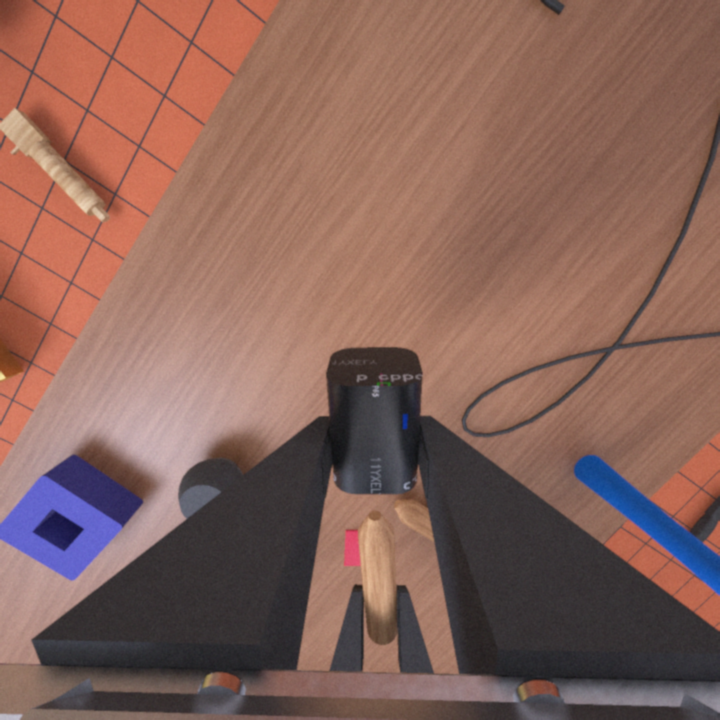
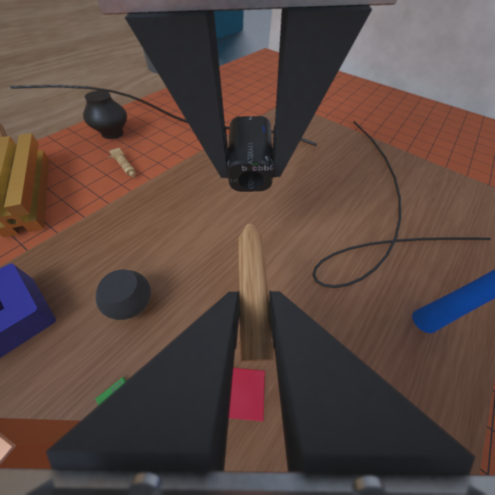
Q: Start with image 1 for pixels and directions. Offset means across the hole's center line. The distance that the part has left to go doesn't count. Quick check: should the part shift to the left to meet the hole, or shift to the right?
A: It should shift to the right.
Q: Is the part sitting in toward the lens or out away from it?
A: out
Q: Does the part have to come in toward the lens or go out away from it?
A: in
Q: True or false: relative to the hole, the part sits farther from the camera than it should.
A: True
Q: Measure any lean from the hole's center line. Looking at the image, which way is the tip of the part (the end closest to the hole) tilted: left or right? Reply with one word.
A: left
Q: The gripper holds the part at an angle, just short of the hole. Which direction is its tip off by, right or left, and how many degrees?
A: Left, 2 degrees
